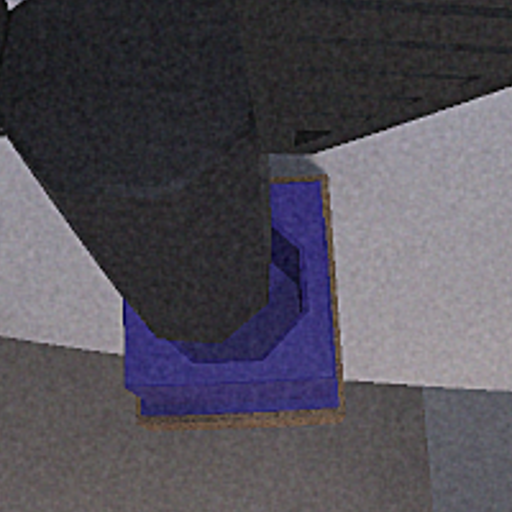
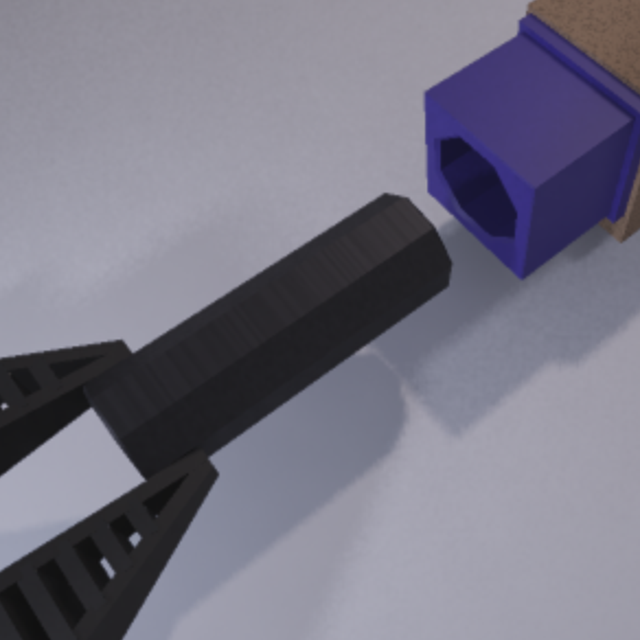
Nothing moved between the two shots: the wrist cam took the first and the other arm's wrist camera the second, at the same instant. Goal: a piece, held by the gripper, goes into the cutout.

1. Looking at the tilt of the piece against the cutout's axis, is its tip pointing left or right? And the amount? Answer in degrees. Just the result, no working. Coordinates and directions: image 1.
1° left
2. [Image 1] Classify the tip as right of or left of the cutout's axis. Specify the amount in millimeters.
3 mm left
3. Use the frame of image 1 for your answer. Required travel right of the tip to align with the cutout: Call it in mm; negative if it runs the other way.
3
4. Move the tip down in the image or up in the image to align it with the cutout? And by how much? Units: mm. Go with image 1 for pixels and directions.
2 mm up
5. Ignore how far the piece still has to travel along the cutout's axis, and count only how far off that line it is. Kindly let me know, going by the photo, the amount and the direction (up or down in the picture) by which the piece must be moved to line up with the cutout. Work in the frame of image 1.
Up, 2 mm
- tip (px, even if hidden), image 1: (195, 269)
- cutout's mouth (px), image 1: (224, 282)
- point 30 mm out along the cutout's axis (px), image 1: (210, 236)
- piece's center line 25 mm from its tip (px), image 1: (179, 224)
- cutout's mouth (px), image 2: (474, 190)
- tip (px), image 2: (419, 237)
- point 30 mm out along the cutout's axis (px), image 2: (372, 260)
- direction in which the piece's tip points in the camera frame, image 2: [0.76, -0.54, 0.37]
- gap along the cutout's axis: 19 mm
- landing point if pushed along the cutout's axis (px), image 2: (483, 193)
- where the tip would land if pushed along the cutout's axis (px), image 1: (206, 295)
